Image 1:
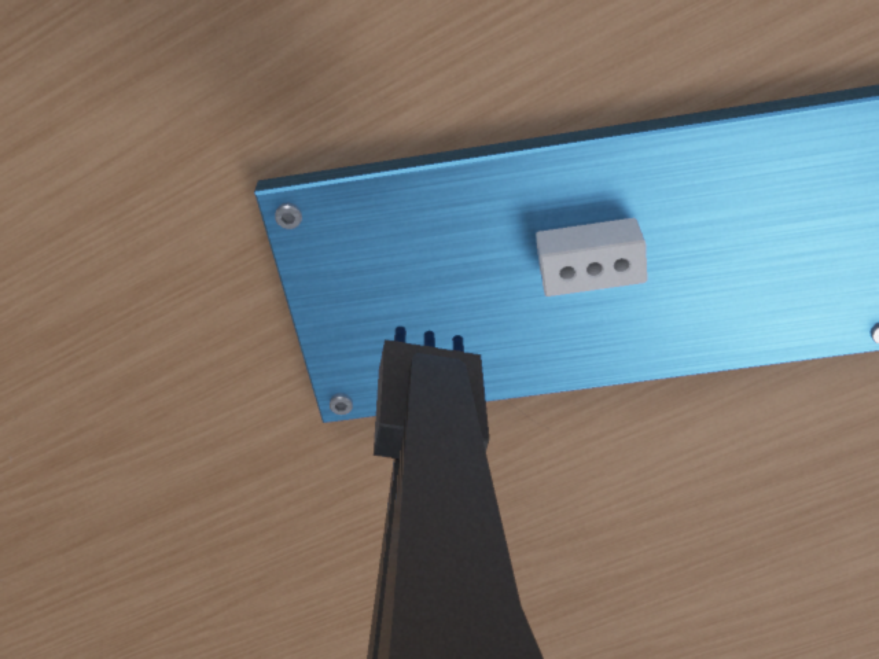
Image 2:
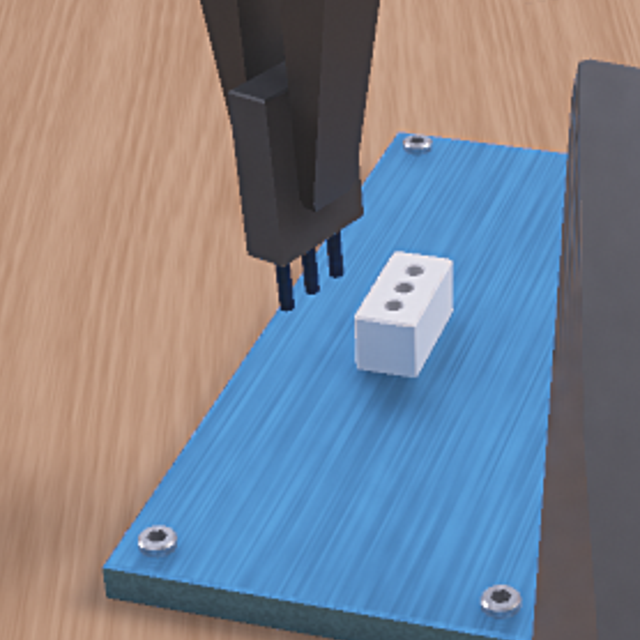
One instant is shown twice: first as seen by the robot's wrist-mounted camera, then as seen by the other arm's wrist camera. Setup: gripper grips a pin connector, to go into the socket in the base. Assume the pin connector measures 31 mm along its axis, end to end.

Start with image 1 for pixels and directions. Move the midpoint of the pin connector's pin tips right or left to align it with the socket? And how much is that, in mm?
right, 31 mm
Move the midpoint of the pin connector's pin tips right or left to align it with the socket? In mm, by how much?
right, 31 mm
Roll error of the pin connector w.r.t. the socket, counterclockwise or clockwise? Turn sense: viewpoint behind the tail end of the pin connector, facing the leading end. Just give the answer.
clockwise
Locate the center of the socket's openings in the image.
(594, 269)
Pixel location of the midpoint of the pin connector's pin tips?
(429, 335)
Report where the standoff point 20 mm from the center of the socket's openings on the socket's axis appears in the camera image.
(611, 330)
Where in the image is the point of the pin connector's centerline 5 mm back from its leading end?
(429, 350)
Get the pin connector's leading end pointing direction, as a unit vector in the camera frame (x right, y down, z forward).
[-0.01, -0.52, 0.86]
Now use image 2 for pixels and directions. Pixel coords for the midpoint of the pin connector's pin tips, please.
(312, 290)
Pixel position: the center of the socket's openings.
(404, 286)
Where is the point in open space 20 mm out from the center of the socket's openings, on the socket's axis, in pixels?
(400, 167)
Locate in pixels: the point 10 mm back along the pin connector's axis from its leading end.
(305, 224)
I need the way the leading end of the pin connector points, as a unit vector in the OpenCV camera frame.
[0.03, 0.84, 0.53]
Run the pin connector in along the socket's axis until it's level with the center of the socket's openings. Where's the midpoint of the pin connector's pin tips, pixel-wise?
(319, 399)
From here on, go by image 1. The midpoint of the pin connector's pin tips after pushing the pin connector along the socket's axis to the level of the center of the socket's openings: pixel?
(429, 282)
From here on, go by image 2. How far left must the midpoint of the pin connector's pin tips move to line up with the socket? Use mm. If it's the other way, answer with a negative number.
-13
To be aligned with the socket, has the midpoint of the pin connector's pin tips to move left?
no
